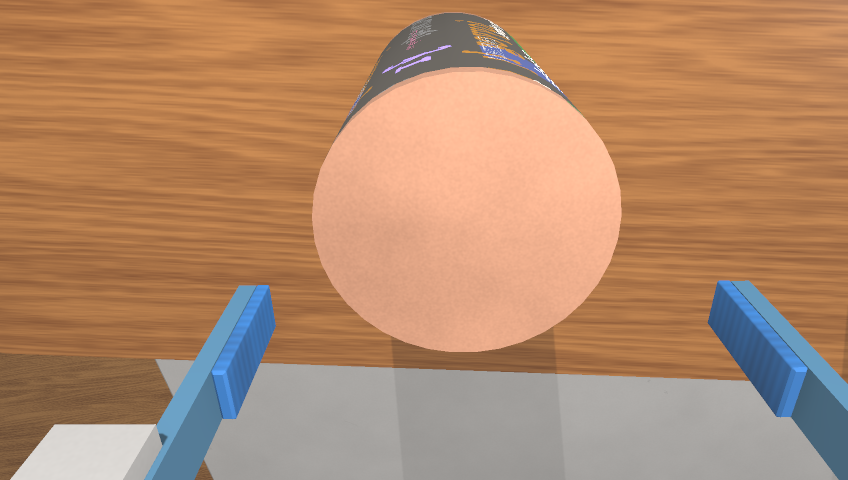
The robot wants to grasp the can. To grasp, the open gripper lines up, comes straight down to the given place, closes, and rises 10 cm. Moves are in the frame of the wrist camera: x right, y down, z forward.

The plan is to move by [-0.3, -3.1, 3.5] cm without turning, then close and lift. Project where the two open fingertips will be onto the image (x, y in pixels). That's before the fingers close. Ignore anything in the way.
[298, 172] and [633, 167]

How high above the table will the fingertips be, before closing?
9.0 cm

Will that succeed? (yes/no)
yes

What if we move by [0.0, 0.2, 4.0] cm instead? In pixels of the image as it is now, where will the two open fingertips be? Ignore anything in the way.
[311, 295] and [636, 292]

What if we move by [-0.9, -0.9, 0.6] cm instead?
[236, 258] and [651, 254]

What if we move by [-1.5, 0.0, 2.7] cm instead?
[241, 293] and [596, 289]

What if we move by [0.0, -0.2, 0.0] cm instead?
[273, 295] and [711, 291]

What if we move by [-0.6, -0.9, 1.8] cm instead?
[268, 256] and [646, 252]

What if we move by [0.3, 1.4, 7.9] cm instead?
[344, 319] and [604, 317]
